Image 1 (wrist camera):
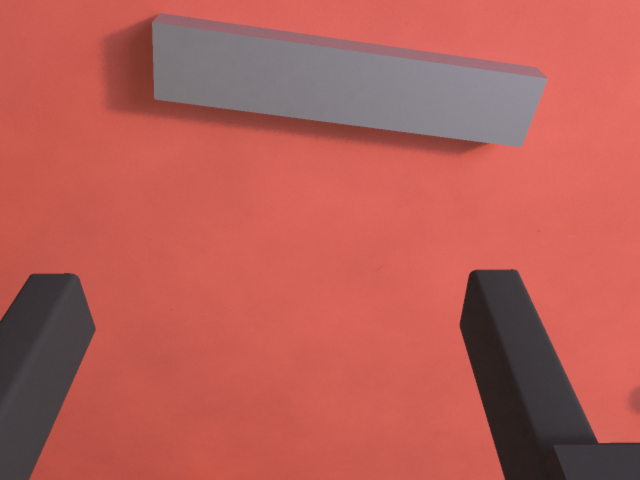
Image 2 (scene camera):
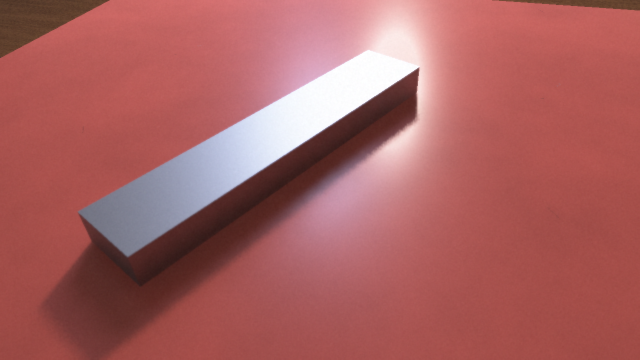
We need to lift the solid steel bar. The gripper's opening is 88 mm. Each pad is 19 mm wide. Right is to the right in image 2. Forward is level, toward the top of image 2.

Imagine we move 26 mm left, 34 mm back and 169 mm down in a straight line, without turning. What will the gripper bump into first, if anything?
The solid steel bar
